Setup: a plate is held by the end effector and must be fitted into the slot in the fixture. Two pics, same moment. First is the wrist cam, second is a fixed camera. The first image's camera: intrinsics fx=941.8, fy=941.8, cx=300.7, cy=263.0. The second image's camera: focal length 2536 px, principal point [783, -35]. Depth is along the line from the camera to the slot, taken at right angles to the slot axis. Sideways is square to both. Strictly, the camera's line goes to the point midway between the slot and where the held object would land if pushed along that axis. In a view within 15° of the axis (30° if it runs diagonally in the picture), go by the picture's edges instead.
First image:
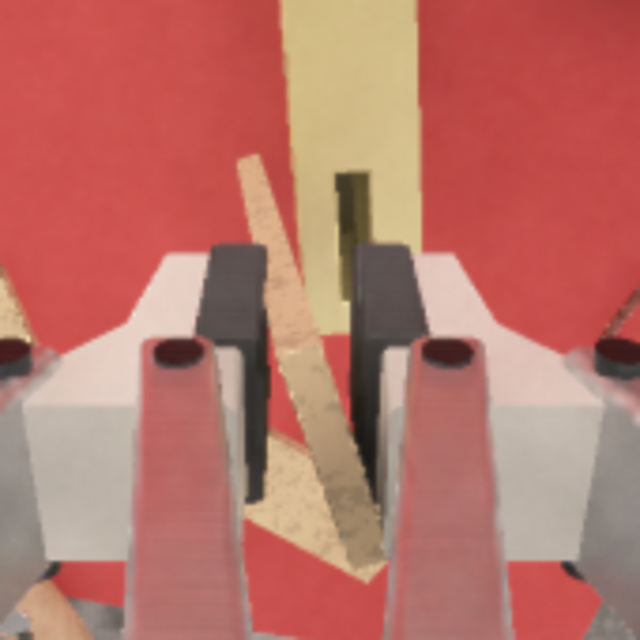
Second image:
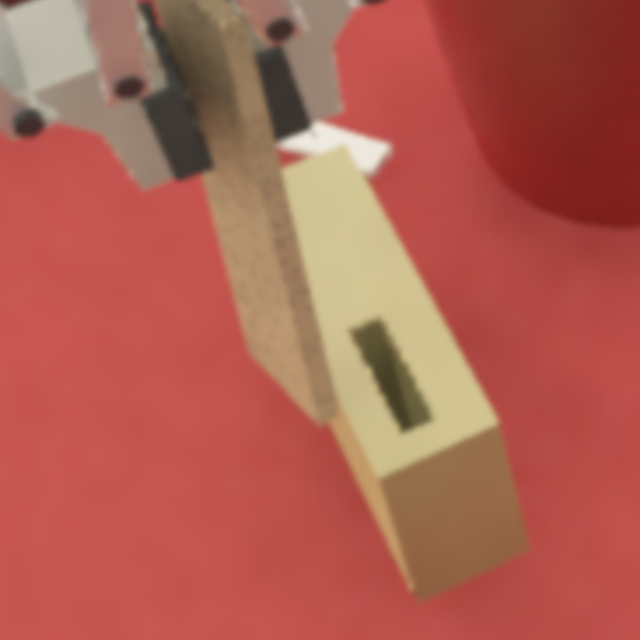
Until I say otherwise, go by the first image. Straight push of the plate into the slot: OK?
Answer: Not yet. Swing the plate's rear end 4° to the left and 5° further from the camera, pivoting on its tip. Roll it 13° clockwise, as seen from its rear end. Move the plate 14.8 mm to the right and 7.0 mm further from the camera. Then push it straight in.
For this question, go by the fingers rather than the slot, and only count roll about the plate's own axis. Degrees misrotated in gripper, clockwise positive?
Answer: -17°
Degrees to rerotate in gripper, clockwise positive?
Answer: +17°
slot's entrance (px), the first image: [355, 238]
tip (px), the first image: [268, 218]
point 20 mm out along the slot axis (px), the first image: [367, 284]
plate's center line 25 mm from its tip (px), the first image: [279, 259]
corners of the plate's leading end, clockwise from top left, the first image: [236, 160], [258, 153], [298, 273], [277, 280]
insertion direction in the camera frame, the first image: [-0.05, -0.39, 0.92]
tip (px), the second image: [294, 383]
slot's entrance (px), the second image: [390, 373]
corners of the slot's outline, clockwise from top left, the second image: [349, 330], [380, 316], [433, 418], [401, 433]
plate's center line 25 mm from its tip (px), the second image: [267, 278]
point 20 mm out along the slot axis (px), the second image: [369, 301]
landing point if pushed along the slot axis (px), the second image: [295, 387]
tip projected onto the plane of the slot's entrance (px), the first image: [268, 215]
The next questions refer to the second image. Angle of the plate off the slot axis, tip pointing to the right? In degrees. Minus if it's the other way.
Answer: -3
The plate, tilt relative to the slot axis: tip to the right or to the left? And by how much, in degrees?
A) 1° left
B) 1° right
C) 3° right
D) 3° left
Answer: D
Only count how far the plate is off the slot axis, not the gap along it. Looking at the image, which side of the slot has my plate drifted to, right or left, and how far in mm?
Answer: Left, 15.9 mm
